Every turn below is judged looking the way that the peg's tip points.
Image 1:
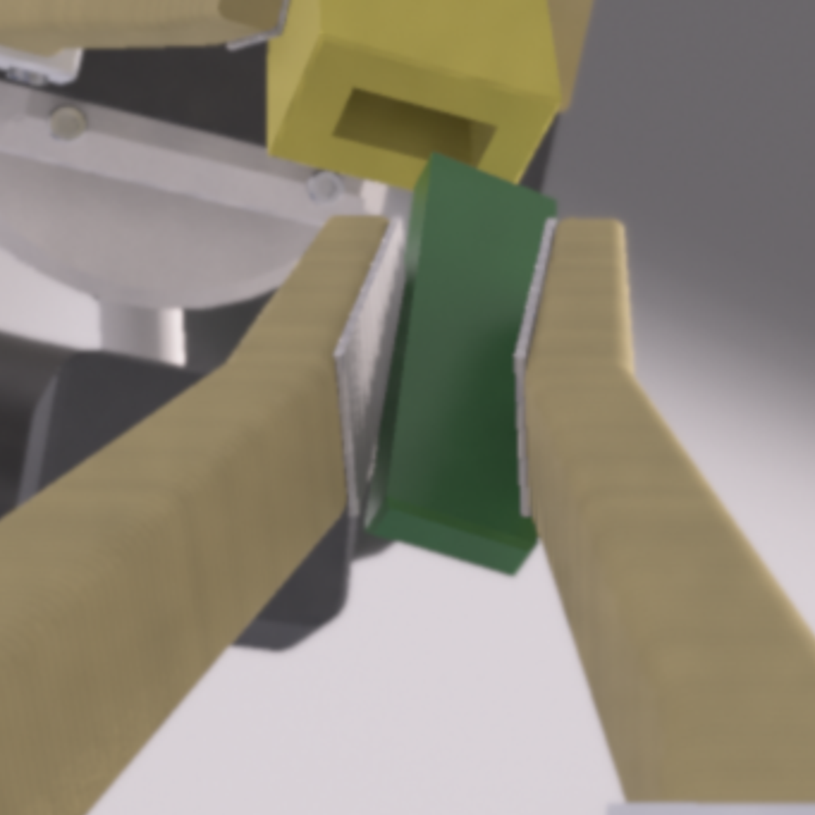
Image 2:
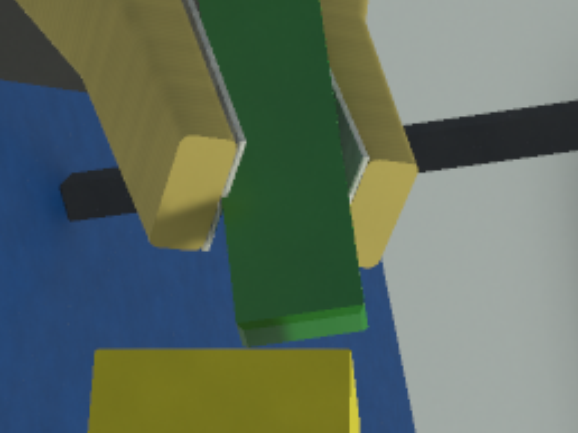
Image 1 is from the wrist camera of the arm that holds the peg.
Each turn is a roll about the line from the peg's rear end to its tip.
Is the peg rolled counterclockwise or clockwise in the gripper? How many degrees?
clockwise, 28.0 degrees
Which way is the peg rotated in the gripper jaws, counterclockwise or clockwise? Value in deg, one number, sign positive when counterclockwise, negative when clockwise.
-28.0
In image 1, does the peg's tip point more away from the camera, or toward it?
away
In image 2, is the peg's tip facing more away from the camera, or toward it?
toward
